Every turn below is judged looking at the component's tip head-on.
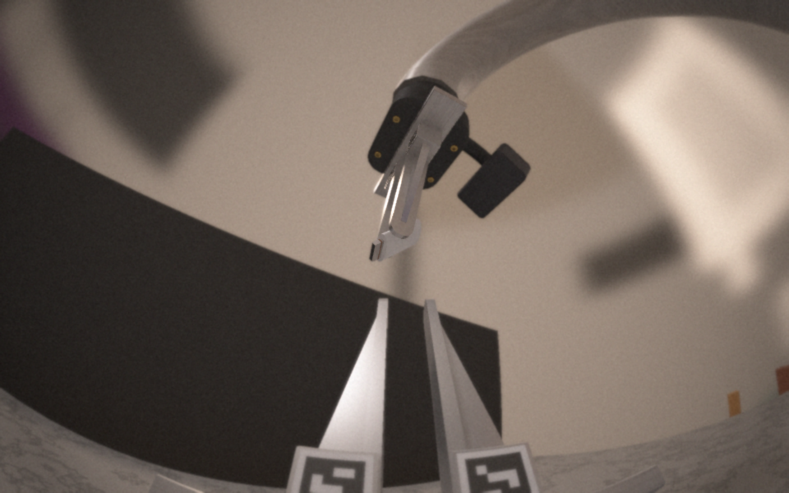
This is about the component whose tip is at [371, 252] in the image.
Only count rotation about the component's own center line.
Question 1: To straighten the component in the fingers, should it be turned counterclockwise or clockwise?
Clockwise
